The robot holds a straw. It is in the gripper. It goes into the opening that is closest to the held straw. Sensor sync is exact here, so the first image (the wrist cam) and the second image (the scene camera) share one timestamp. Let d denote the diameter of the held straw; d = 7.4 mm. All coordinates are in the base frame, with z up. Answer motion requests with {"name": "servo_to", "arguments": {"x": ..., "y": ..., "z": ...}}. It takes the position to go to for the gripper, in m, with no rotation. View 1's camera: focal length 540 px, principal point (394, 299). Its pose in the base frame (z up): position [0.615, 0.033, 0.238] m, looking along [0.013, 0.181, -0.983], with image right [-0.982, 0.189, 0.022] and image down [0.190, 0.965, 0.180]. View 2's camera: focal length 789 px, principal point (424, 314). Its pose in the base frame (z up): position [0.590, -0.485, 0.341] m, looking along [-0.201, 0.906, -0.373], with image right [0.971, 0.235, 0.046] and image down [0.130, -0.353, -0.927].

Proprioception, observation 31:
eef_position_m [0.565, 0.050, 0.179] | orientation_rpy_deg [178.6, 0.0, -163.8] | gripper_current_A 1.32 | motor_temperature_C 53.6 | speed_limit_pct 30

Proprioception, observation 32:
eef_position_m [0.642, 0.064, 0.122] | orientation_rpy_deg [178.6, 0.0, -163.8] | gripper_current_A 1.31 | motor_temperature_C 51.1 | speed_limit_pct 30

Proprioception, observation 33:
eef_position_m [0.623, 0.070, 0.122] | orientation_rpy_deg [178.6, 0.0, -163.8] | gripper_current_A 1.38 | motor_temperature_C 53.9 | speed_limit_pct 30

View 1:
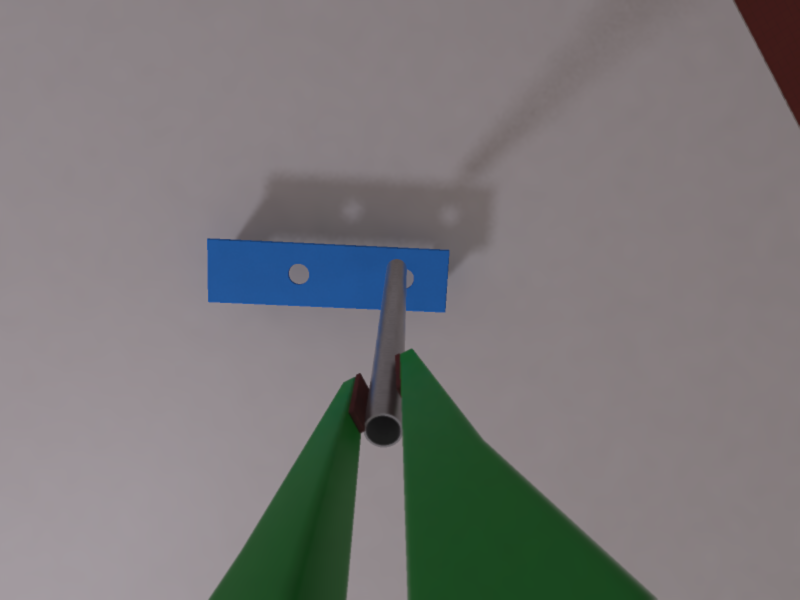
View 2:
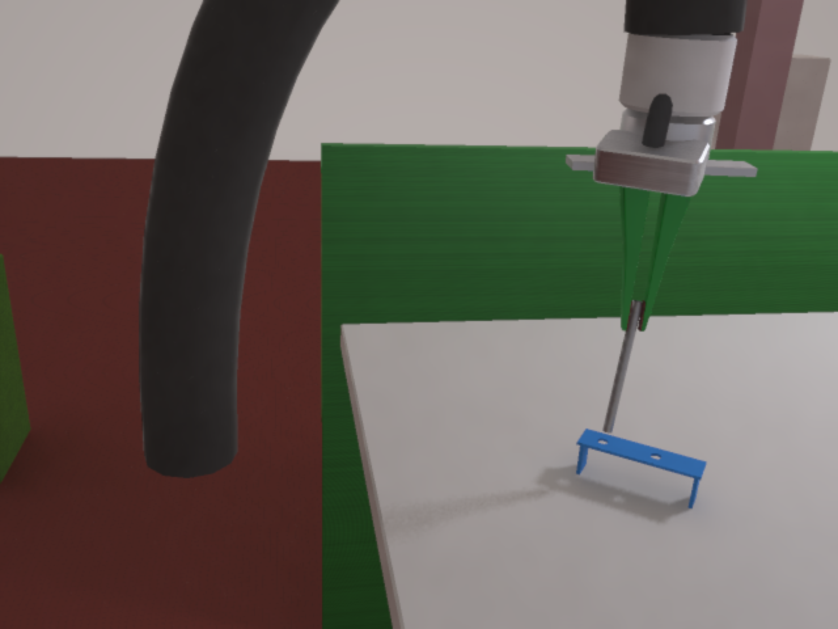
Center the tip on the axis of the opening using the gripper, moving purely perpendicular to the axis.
{"name": "servo_to", "arguments": {"x": 0.621, "y": 0.076, "z": 0.122}}

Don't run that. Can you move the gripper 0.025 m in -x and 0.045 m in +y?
{"name": "servo_to", "arguments": {"x": 0.598, "y": 0.115, "z": 0.122}}
